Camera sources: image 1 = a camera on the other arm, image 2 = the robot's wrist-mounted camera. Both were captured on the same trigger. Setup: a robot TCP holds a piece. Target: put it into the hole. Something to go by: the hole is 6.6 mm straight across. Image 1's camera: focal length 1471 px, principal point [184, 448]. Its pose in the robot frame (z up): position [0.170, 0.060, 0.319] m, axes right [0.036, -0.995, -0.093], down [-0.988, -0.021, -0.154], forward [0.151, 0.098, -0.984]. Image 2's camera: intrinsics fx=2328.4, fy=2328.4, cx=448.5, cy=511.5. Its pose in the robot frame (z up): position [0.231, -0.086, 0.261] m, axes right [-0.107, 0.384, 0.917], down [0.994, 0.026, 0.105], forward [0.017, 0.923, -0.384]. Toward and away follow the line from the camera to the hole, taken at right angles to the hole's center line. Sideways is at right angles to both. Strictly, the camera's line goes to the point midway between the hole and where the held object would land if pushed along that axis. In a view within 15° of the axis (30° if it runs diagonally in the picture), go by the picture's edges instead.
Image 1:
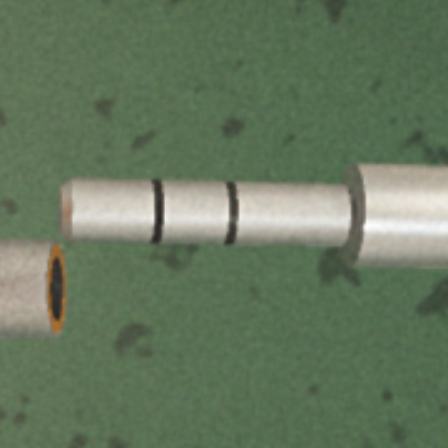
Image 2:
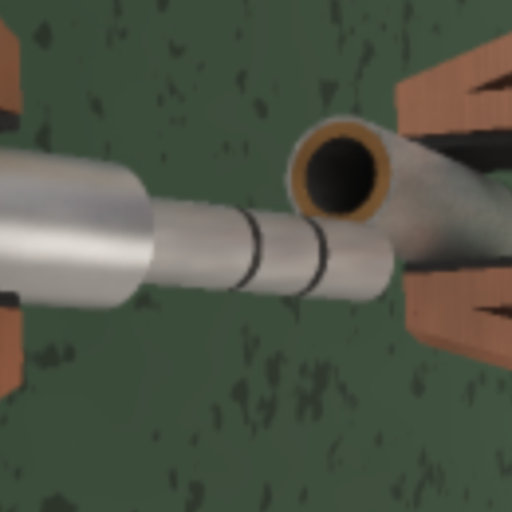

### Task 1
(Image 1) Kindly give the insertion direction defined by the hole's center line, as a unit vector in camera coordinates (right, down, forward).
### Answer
[-0.99, -0.02, 0.12]
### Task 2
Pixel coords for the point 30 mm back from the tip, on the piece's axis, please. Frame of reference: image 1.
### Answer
[350, 215]
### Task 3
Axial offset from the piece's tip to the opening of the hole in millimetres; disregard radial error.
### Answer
0.8 mm
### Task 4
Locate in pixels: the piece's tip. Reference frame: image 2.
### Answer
[371, 263]
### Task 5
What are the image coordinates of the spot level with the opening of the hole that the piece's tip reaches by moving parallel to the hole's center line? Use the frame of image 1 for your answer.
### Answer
[52, 209]
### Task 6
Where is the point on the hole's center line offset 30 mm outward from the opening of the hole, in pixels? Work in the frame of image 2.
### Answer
[168, 109]
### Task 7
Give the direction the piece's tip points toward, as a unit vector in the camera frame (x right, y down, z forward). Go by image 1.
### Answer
[-0.98, 0.01, -0.18]
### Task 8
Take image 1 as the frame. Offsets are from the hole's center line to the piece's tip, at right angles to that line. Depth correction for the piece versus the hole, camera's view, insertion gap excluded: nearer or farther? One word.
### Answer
farther
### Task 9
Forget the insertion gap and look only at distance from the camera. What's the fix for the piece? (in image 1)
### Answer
Move it away from the camera.
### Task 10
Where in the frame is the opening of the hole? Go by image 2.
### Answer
[340, 176]
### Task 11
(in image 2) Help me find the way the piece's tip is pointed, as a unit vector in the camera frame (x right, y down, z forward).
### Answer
[0.62, -0.02, 0.79]
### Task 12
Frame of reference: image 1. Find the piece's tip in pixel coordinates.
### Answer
[60, 209]
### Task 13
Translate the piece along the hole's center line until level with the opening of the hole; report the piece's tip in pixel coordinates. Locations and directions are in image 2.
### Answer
[375, 264]
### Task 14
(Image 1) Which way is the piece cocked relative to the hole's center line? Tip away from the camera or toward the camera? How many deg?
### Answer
Toward, 17°
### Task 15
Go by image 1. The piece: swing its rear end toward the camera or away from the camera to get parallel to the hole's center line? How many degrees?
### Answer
Toward, 17°
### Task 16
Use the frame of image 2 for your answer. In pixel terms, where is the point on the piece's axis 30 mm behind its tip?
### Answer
[102, 235]
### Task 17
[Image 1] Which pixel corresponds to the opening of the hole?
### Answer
[56, 289]
